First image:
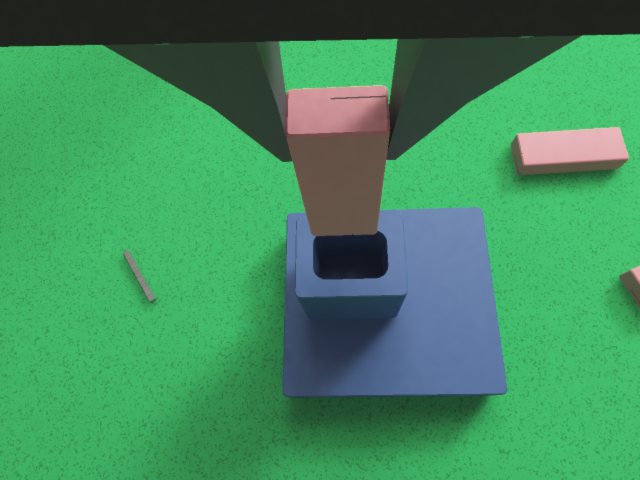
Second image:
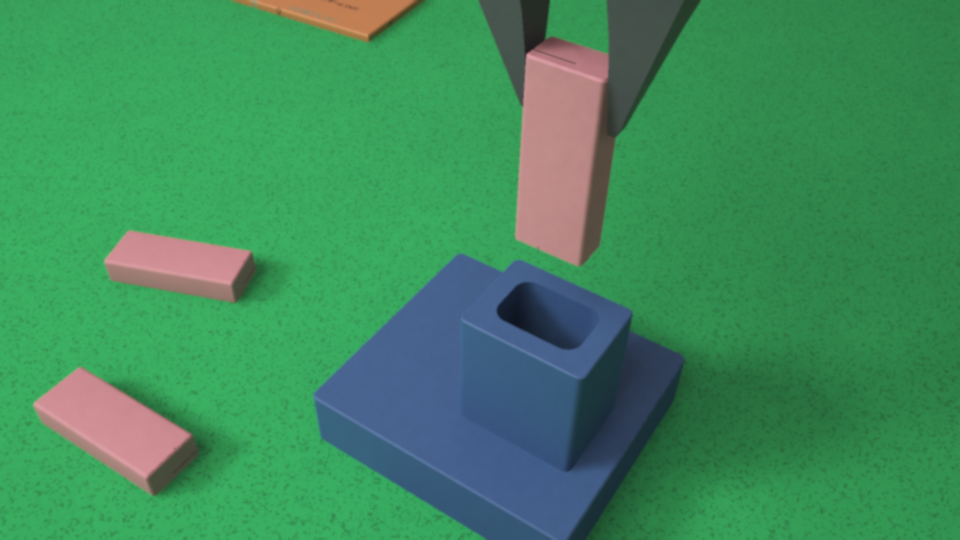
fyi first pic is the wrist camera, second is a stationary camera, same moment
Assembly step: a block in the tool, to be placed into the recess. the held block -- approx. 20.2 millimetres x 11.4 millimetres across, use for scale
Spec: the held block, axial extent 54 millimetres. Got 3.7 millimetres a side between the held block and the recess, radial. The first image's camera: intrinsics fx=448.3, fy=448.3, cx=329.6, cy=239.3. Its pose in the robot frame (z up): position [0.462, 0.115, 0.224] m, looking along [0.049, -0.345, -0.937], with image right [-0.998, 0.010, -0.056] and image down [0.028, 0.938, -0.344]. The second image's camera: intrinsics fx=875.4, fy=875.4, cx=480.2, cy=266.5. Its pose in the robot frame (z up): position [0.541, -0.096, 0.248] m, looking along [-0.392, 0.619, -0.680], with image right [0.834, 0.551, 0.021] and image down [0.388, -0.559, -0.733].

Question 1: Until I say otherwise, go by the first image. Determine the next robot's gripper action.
It's lined up and straight, so push it straight in.
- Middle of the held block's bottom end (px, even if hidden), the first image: (343, 218)
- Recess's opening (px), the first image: (350, 254)
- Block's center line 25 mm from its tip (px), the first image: (341, 180)
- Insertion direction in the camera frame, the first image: [0.06, 0.34, 0.94]
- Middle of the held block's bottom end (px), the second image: (557, 242)
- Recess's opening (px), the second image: (547, 314)
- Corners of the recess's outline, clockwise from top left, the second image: (523, 277), (605, 314), (573, 355), (489, 314)
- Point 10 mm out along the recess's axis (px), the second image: (550, 289)
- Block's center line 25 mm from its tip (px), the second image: (565, 165)
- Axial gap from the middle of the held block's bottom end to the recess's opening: 29.9 mm
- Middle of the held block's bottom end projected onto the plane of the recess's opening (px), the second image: (548, 320)
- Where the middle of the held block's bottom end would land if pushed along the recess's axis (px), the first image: (345, 249)
